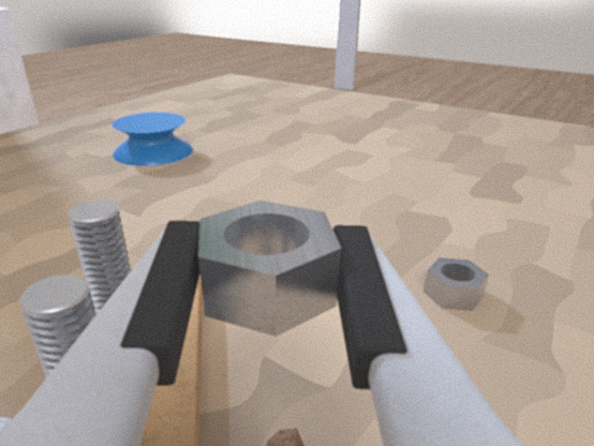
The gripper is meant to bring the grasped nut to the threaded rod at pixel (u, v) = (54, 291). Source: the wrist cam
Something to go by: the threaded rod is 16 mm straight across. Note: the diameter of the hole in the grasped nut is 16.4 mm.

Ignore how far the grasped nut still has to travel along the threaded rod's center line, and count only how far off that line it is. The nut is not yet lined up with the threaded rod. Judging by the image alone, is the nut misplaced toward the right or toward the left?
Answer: Toward the right

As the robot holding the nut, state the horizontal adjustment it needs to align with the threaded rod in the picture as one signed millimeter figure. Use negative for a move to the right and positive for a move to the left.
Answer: +45.0 mm

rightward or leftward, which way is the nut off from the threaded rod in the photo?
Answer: rightward

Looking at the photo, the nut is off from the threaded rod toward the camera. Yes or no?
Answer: Yes

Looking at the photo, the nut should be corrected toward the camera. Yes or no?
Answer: No
